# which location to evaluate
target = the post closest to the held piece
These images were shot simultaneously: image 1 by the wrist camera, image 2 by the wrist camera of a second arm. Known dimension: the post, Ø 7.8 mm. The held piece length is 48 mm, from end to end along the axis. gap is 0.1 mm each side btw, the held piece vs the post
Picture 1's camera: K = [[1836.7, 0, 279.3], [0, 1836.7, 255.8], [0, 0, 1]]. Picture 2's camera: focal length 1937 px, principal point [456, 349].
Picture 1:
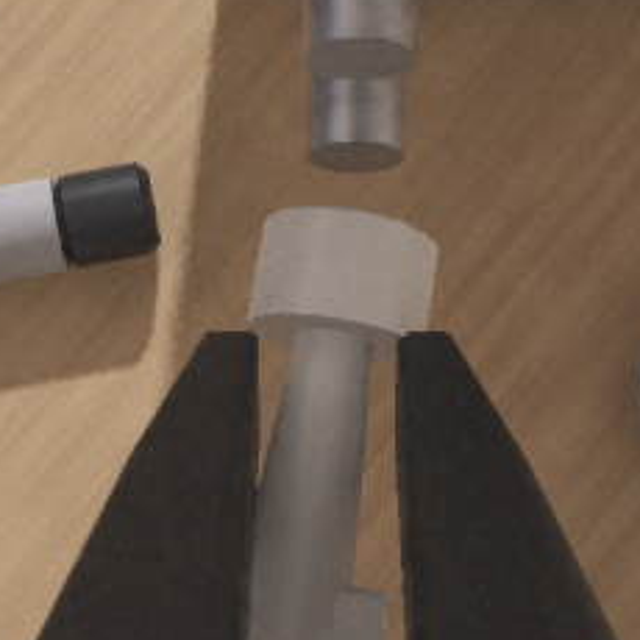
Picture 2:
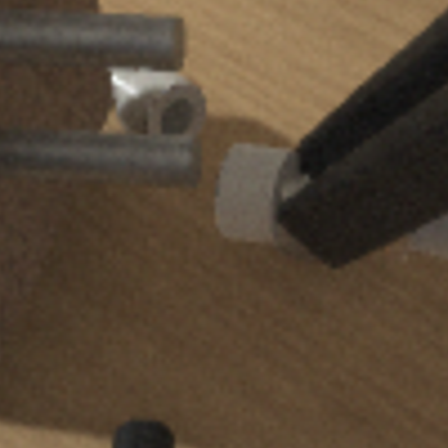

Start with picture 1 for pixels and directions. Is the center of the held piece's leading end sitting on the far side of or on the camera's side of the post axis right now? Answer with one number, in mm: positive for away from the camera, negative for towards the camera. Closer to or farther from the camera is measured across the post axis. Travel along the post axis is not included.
4.5
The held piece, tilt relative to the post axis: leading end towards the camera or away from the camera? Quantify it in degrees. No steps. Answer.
towards, 0.2°
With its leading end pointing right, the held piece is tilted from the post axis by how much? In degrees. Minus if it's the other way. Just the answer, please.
8.9
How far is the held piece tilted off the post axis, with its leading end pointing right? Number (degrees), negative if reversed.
8.9
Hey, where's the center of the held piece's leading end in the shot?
[351, 234]
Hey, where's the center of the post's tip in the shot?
[356, 157]
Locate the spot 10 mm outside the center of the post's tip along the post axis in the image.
[356, 278]
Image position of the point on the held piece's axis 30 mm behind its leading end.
[291, 604]
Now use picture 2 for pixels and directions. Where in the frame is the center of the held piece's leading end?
[231, 190]
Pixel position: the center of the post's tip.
[195, 162]
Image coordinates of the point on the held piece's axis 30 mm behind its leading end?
[425, 220]
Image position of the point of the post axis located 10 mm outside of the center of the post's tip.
[262, 165]
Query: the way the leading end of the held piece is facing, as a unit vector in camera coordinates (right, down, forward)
[-0.96, -0.16, 0.22]
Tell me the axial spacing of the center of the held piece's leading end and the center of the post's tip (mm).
5.0 mm
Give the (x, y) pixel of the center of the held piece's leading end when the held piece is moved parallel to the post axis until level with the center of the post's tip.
[198, 188]
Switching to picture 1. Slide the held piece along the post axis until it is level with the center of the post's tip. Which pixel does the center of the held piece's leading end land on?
[351, 175]
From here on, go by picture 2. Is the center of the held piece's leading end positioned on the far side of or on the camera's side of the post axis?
far side
